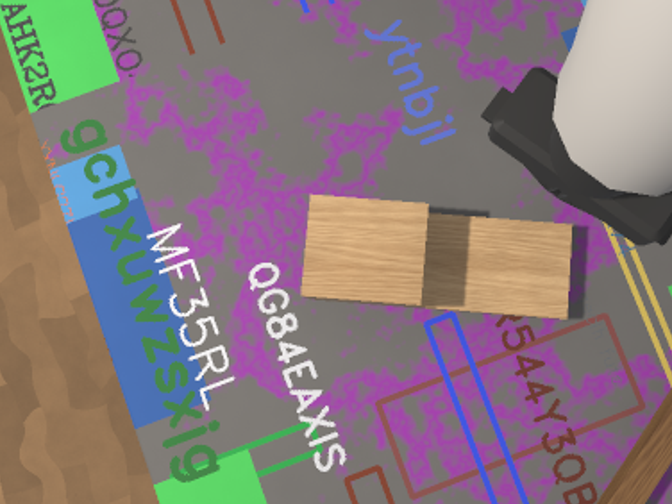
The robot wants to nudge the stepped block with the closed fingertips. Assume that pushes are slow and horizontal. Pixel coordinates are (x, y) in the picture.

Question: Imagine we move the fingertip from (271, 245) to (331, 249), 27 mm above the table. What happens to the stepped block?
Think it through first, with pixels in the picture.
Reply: In the picture, it goes mostly right.
The center of mass is at (406, 257).
The push's line passes through the center of mass.
Pushing right, through the center of mass, slides it with almost no turn.
Answer: It slides along with almost no turn.
